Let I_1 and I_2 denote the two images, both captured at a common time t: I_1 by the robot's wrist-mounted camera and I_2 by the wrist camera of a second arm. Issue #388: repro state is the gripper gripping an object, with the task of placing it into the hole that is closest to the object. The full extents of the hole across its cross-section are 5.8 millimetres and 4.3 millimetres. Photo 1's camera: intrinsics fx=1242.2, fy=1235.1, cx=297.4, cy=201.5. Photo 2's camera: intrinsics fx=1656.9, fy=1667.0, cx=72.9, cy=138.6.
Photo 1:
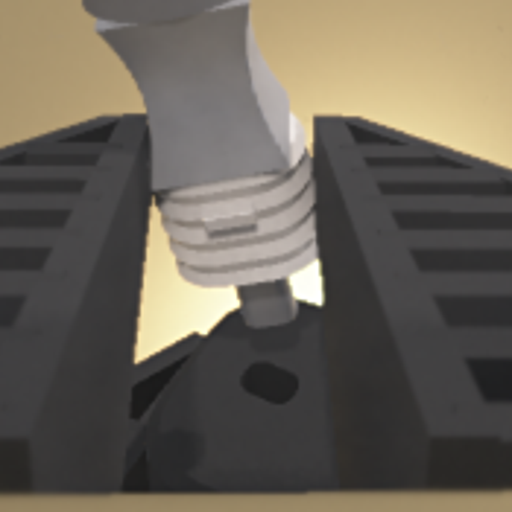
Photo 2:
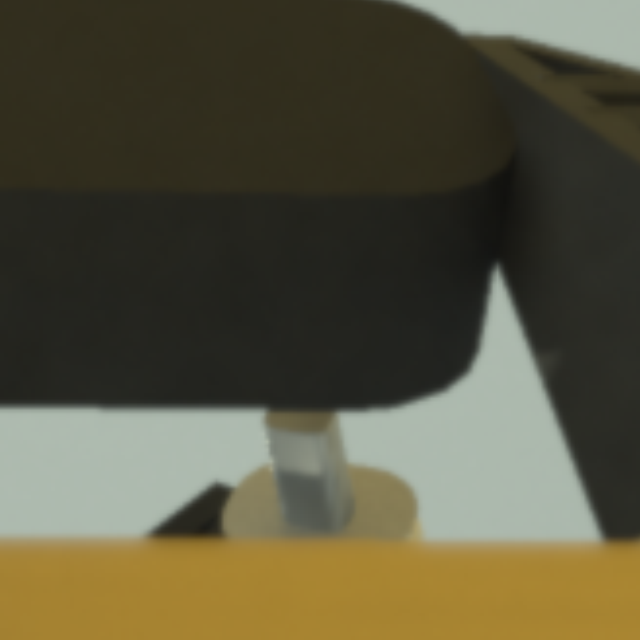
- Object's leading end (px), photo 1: [271, 313]
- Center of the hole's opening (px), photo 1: [269, 381]
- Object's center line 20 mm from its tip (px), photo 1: [224, 150]
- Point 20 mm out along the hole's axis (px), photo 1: [275, 251]
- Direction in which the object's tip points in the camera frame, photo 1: [0.19, 0.76, 0.62]
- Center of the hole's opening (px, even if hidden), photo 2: [312, 284]
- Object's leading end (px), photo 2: [299, 415]
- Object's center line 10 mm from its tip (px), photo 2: [320, 521]
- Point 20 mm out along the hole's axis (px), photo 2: [285, 513]
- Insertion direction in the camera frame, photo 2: [0.03, -0.88, -0.48]
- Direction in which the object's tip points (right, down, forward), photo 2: [-0.22, -0.86, -0.47]
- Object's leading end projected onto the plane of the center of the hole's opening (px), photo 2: [315, 284]
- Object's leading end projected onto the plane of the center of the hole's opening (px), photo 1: [268, 381]

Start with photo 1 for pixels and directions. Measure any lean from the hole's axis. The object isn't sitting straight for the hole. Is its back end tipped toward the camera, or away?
Away

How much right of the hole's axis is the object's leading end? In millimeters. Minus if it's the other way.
0

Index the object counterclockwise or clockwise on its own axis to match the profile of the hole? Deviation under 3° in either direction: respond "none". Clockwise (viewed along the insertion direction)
Clockwise

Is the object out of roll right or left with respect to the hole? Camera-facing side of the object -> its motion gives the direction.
Right

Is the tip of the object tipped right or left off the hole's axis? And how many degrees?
Right, 13°

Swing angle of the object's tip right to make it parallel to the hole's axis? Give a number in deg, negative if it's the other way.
-13

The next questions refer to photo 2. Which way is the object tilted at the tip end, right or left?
Left

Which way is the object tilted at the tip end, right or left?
Left
